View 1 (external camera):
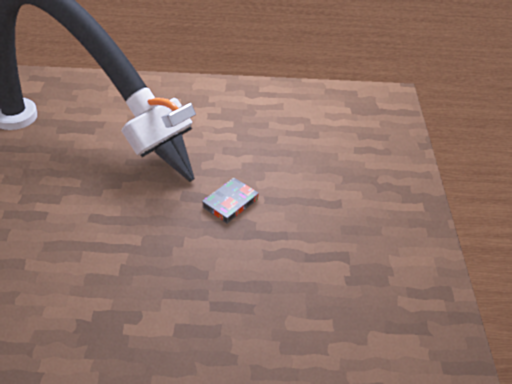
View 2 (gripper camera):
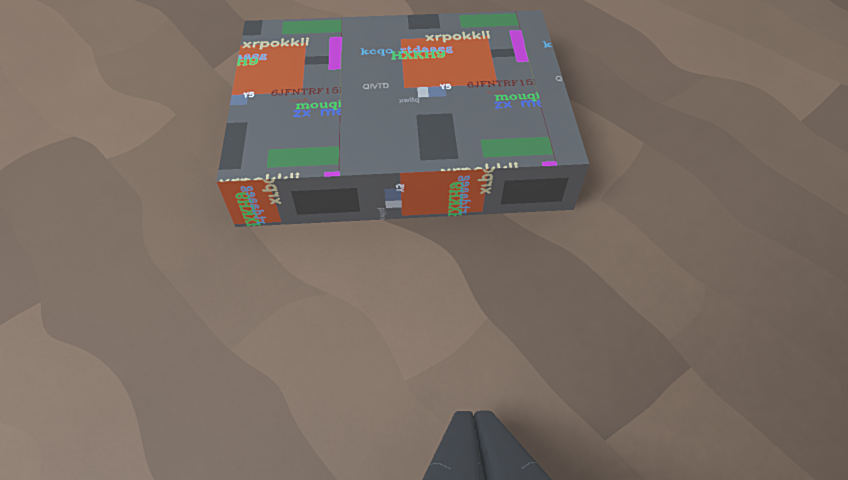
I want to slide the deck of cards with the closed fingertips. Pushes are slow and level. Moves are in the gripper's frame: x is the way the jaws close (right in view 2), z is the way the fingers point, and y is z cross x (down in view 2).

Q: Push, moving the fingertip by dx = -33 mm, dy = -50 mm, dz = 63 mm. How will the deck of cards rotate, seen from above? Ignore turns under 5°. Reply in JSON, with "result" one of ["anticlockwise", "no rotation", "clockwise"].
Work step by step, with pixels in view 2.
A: The push goes from (472, 439) to (330, 135).
In view 2, it goes mostly up.
The center of mass is at (400, 110).
The push's line passes left of the center of mass.
Pushing up, left of the center of mass, turns it clockwise.
Answer: {"result": "clockwise"}

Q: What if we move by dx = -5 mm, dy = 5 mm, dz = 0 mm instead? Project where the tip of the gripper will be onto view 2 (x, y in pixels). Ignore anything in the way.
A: (446, 461)

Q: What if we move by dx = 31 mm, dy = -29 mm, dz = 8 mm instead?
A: (637, 278)
